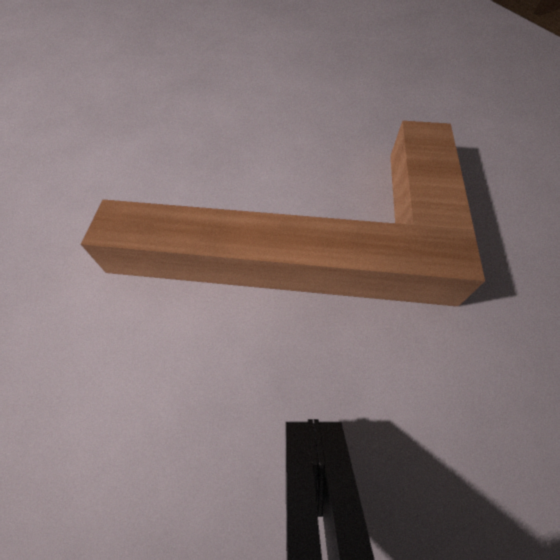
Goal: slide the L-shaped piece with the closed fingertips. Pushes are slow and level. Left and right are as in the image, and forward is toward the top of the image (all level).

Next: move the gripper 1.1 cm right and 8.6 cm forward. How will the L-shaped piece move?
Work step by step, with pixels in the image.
The push goes from [312, 443] to [326, 235].
In the image, it goes mostly up.
The center of mass is at [327, 231].
The push's line passes through the center of mass.
Pushing up, through the center of mass, slides it with almost no turn.
Answer: It slides along with almost no turn.
